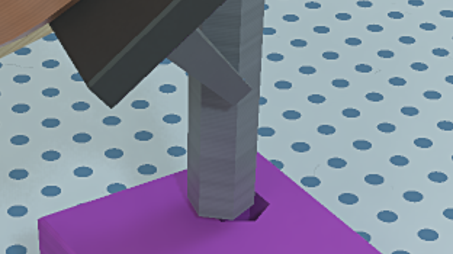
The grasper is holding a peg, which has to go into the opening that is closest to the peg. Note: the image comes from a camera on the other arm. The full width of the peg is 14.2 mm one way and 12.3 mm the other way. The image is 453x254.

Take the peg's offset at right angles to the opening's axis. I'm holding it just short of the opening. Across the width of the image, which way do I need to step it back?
To the right.
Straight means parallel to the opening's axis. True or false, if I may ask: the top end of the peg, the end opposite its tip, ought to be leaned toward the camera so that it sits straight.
False
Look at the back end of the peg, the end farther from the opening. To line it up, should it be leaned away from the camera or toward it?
Away
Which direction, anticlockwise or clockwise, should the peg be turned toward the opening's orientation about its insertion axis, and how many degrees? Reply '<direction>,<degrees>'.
anticlockwise,12
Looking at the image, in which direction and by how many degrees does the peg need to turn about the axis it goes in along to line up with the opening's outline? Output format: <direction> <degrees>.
counterclockwise 12
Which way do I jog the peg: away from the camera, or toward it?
away
